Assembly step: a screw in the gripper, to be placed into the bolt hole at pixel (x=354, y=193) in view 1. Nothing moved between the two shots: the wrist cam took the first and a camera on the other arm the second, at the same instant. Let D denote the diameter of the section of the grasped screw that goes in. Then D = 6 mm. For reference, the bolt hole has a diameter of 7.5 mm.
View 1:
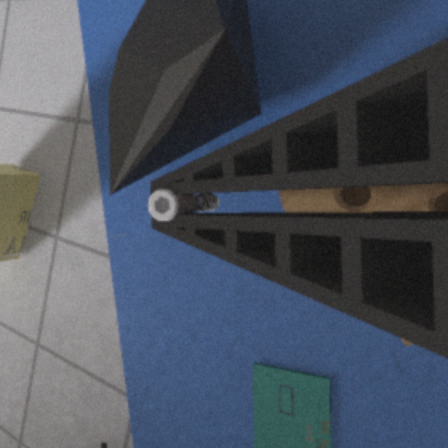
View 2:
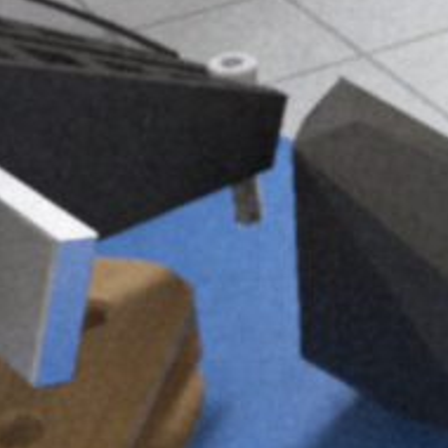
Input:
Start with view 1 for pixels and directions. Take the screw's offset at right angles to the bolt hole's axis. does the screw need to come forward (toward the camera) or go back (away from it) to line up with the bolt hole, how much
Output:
forward, 40.5 mm

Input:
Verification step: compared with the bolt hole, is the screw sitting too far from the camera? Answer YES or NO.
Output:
YES
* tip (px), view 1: (210,202)
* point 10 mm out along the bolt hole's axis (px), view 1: (347,194)
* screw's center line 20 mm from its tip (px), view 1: (185,203)
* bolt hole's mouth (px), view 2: (85,314)
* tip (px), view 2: (248,218)
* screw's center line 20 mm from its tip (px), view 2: (239,133)
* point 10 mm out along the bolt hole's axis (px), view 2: (76,270)
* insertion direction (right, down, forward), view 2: [0.07, 0.87, 0.49]
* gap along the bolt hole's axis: 0.2 mm
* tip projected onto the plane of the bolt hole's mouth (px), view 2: (249,219)
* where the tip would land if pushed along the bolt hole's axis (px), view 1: (211,202)
